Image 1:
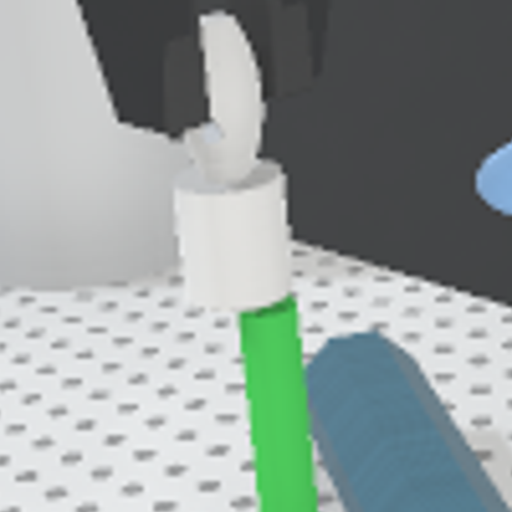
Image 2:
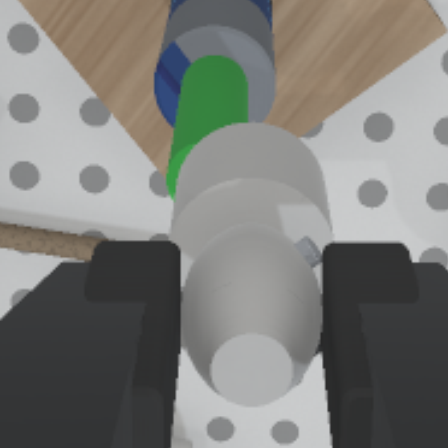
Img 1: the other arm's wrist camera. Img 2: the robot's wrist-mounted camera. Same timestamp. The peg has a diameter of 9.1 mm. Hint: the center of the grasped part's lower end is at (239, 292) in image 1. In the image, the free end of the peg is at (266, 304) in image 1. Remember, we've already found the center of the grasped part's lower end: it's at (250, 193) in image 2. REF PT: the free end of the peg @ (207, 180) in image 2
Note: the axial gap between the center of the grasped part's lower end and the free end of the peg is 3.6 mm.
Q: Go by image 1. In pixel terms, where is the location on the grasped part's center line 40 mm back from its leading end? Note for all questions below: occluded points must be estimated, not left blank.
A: (211, 29)
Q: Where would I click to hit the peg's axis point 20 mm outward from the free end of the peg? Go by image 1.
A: (253, 177)
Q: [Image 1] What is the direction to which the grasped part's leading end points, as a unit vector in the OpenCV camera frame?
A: [0.10, 0.97, 0.21]
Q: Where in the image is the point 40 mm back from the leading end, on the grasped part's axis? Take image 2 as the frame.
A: (251, 361)
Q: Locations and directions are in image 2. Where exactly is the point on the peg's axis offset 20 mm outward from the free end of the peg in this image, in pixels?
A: (201, 249)
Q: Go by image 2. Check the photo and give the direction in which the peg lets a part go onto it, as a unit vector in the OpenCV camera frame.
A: [0.00, -0.38, 0.93]
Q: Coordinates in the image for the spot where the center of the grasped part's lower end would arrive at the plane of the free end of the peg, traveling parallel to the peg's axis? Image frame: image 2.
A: (250, 181)
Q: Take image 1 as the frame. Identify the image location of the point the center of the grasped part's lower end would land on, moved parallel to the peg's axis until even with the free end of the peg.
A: (242, 314)
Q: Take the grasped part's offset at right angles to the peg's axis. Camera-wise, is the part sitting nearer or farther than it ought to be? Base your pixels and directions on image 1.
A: nearer
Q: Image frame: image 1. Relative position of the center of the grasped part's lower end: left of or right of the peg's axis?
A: Left
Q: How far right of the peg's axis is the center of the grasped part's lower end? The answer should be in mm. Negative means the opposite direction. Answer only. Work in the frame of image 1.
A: -3.8
